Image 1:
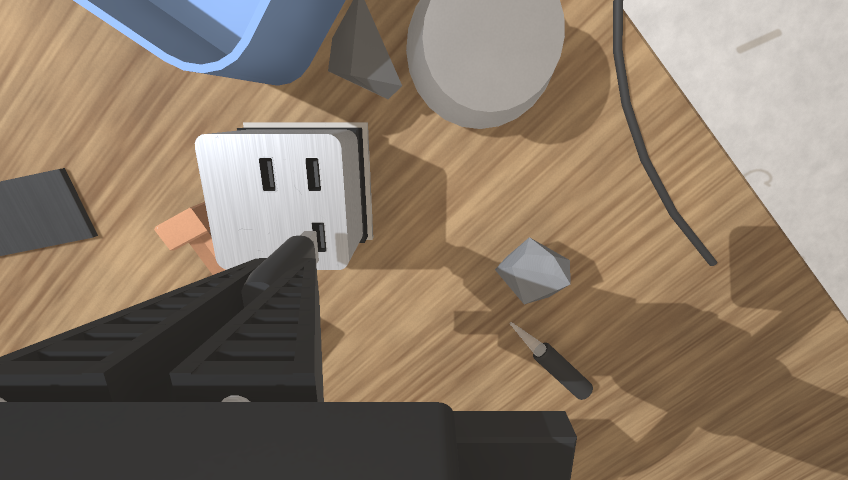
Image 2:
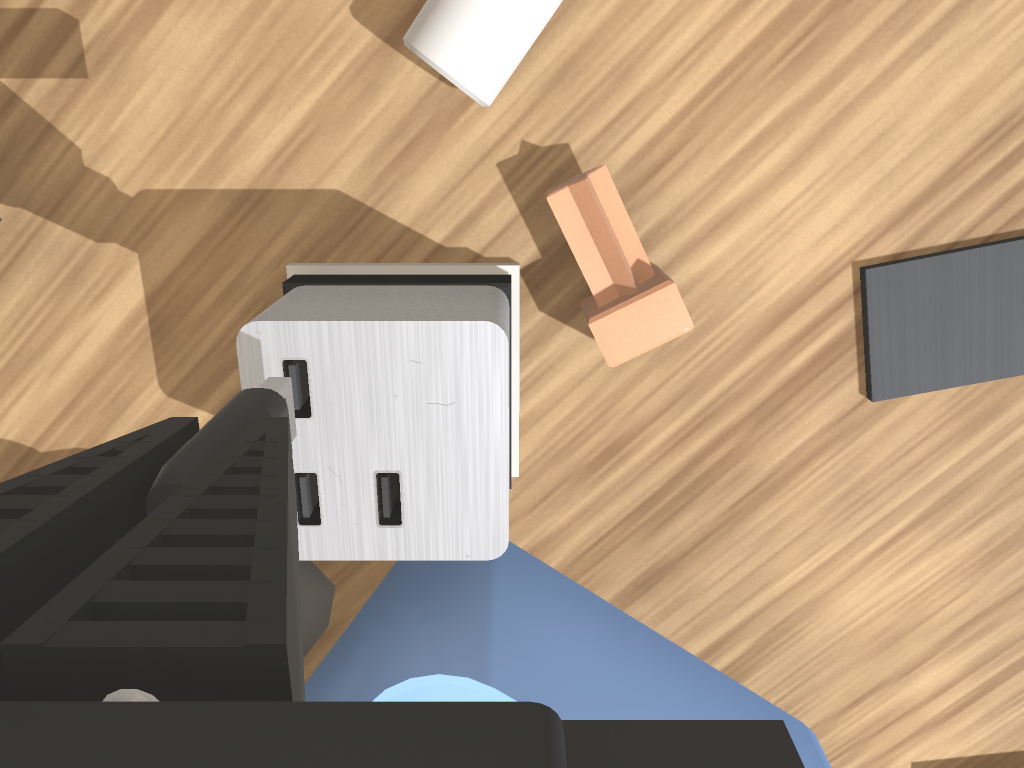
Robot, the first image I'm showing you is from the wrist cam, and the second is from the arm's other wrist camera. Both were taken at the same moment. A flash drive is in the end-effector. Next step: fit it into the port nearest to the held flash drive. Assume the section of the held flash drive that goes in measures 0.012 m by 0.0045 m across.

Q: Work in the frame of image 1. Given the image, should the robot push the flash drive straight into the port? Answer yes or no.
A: Yes. It's lined up and straight, so push it straight in.
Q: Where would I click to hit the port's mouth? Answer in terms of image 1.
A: [319, 237]
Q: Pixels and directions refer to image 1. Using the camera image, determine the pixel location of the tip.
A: [311, 245]
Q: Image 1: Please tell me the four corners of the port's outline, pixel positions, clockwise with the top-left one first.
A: [311, 222], [324, 222], [326, 251], [314, 251]
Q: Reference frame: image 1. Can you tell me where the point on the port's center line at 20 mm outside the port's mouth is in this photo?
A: [304, 254]
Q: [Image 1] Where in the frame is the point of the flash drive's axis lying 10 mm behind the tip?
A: [303, 255]
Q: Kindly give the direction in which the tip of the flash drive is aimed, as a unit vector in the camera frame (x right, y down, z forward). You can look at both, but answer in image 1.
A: [0.00, -0.32, 0.95]
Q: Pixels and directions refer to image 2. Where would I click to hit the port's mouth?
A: [297, 389]
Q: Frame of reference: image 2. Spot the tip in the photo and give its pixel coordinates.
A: [282, 406]
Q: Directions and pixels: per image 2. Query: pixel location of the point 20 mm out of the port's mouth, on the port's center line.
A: [267, 425]
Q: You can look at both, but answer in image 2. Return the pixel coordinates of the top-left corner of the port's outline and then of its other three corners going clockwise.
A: [282, 359], [306, 359], [311, 417], [287, 417]
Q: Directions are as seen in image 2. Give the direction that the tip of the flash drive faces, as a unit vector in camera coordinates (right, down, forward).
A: [0.00, -0.32, 0.95]
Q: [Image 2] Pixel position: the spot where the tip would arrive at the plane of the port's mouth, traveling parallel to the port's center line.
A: [297, 388]
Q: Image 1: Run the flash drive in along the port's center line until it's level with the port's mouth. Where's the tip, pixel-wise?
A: [319, 237]
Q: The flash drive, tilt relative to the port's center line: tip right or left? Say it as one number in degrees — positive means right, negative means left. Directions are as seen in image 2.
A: 0.0
